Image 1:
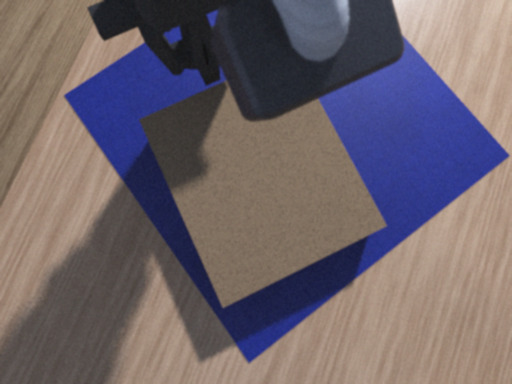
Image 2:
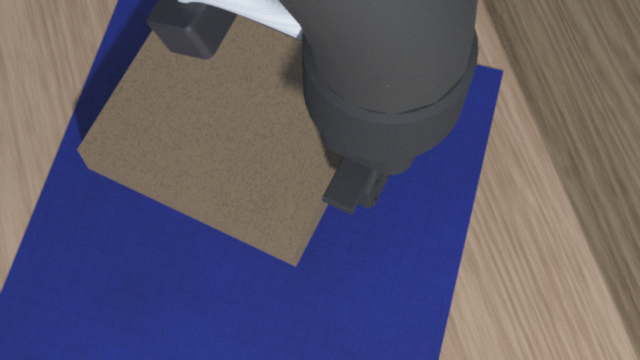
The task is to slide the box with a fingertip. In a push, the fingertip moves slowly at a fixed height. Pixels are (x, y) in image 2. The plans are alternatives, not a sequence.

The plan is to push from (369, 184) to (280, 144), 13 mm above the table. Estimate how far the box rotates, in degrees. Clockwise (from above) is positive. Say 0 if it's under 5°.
0

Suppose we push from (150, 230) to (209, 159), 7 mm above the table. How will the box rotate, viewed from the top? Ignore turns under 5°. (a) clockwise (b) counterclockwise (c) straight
c

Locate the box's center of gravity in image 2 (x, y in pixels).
(235, 123)

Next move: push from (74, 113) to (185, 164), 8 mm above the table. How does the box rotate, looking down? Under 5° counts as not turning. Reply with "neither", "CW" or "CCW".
CCW

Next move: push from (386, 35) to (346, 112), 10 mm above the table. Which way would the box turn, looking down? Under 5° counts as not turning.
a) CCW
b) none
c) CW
c

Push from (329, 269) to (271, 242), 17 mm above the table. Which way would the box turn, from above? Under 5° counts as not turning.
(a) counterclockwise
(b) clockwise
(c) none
b

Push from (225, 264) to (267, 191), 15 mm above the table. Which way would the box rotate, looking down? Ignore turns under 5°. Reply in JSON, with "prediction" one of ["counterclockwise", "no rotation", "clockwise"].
{"prediction": "counterclockwise"}

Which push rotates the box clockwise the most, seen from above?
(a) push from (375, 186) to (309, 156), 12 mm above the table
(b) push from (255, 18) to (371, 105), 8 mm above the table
(b)

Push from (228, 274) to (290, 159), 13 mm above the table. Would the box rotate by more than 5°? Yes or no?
Yes

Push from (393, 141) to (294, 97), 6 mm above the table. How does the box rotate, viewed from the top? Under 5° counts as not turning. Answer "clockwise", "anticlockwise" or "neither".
anticlockwise

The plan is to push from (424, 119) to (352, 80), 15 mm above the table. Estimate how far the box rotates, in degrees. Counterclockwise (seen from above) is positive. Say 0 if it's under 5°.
11

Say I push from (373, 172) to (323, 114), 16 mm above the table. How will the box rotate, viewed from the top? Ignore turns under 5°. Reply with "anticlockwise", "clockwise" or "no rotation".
anticlockwise

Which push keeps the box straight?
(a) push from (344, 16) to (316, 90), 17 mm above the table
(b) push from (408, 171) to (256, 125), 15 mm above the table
(b)
